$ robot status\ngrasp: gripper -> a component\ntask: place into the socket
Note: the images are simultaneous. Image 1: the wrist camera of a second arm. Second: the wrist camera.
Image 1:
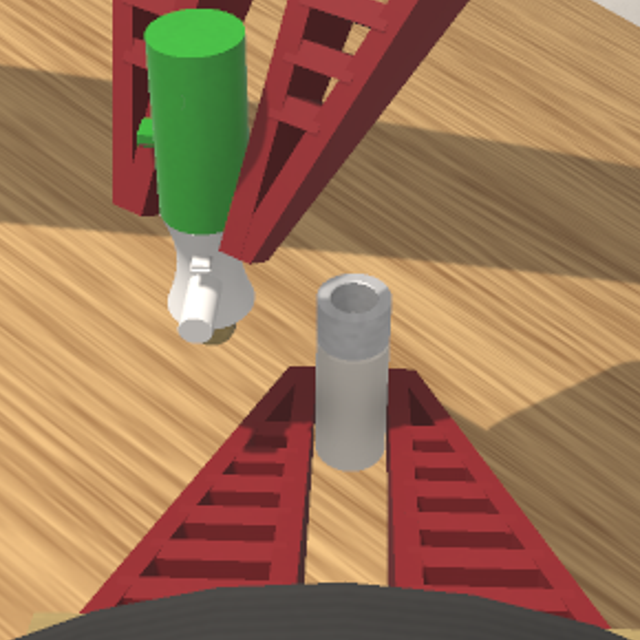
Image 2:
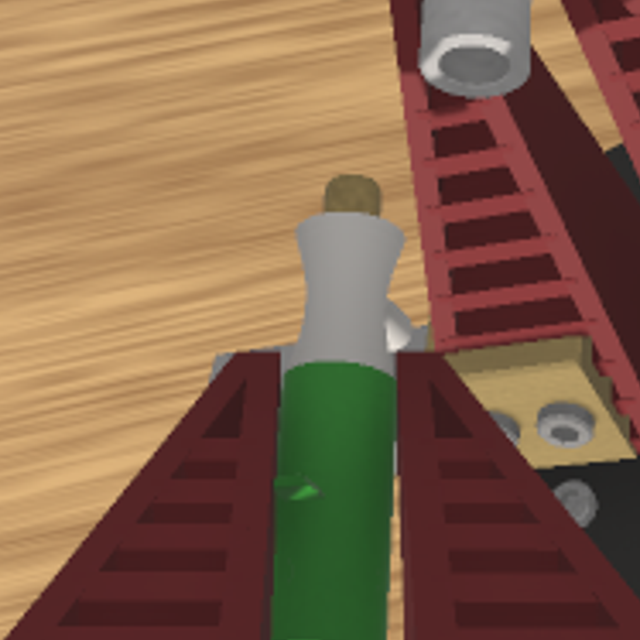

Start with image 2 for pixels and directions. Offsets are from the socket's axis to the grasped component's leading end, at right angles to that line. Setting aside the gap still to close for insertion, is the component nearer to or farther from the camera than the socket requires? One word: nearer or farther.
farther
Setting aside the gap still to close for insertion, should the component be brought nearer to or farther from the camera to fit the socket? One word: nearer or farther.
nearer
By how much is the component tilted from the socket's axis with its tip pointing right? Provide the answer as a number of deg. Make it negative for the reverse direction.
-1.3
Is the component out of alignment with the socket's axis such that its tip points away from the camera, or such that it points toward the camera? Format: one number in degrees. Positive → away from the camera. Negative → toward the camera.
-3.2
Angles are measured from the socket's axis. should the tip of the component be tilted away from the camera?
yes
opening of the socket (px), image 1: [354, 297]
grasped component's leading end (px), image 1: [213, 331]
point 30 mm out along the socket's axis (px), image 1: [360, 72]
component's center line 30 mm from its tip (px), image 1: [199, 100]
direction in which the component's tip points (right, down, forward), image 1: [-0.02, 0.87, 0.49]
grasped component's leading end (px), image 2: [353, 185]
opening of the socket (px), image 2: [474, 66]
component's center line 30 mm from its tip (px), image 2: [329, 550]
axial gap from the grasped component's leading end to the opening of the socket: 2.7 mm
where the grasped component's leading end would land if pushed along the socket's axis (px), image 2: [356, 158]
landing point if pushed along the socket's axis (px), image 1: [214, 349]
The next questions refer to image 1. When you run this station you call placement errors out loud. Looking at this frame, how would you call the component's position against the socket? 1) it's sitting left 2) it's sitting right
1
